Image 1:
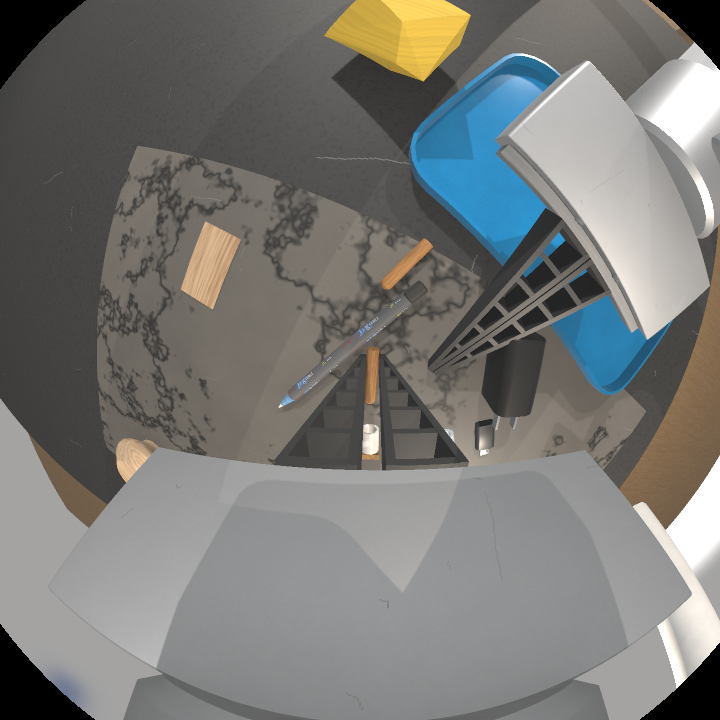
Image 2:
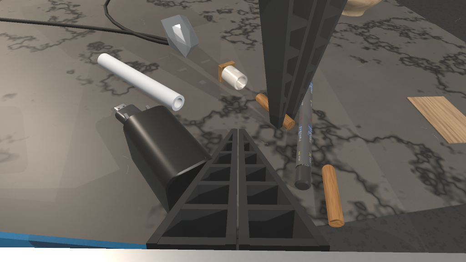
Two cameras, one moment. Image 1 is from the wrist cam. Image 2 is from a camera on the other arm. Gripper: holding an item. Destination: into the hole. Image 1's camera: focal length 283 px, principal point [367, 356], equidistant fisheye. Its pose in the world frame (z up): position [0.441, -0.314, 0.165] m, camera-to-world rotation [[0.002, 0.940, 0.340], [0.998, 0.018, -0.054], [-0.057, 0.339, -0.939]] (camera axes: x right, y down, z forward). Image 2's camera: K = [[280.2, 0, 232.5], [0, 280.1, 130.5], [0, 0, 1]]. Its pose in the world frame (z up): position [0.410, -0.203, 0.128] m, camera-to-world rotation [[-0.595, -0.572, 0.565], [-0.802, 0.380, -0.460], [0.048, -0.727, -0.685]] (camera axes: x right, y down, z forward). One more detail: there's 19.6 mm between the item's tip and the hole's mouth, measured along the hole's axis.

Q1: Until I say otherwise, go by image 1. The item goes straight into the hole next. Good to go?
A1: Not yet. Swing the item's rear end 3° to the left, pivoting on its tip. Then guide it straight in.
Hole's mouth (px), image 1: [369, 428]
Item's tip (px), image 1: [369, 403]
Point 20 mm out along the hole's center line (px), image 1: [369, 402]
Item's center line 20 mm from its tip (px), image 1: [371, 374]
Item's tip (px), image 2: [257, 95]
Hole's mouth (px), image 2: [241, 83]
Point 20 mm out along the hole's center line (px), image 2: [258, 95]
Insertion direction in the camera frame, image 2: [-0.60, -0.57, 0.56]
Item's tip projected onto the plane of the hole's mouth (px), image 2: [241, 83]
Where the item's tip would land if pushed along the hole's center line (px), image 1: [369, 428]
